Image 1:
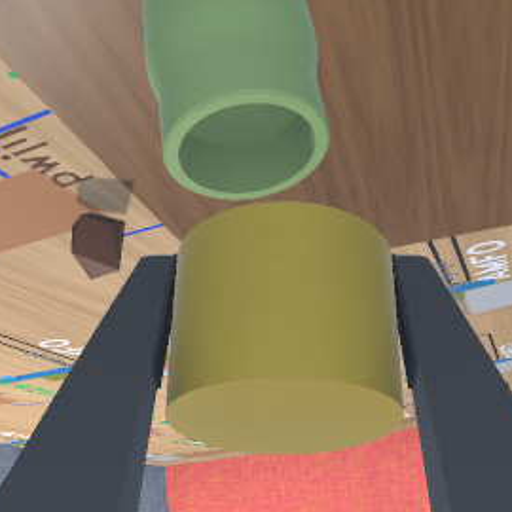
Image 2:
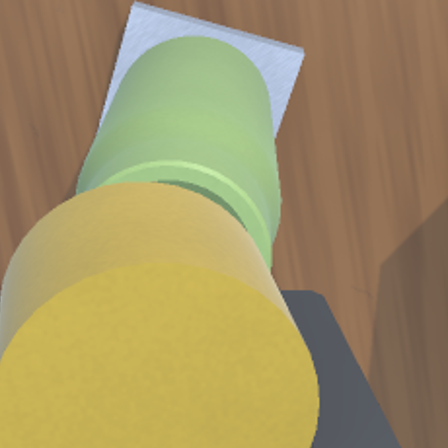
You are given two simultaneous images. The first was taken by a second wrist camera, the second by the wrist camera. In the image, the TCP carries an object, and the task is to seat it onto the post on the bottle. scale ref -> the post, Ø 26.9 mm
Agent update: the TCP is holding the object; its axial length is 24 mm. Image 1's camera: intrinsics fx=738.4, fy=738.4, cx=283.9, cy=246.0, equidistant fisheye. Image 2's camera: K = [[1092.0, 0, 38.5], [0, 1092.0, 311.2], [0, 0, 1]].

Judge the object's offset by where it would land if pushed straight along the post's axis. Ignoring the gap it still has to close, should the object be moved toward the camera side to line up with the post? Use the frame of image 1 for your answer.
Yes
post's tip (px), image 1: (247, 151)
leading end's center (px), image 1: (284, 262)
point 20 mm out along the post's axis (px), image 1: (265, 257)
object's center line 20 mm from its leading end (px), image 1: (284, 392)
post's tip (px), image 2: (167, 260)
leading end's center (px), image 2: (134, 310)
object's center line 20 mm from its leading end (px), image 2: (149, 394)
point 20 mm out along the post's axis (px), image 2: (157, 323)
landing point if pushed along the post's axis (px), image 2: (148, 248)
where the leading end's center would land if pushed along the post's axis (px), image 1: (264, 155)

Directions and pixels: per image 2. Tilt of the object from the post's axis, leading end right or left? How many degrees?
left, 9°

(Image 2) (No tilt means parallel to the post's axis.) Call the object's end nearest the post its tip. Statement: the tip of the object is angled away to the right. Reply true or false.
false
